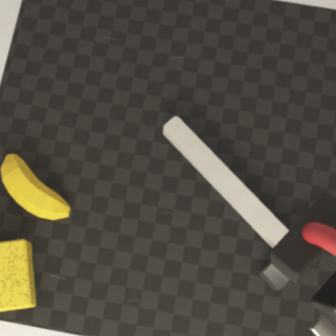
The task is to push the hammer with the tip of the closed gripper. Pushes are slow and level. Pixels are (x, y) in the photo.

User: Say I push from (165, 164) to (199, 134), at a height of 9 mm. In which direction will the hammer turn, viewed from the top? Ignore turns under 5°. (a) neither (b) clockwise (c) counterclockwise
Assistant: b
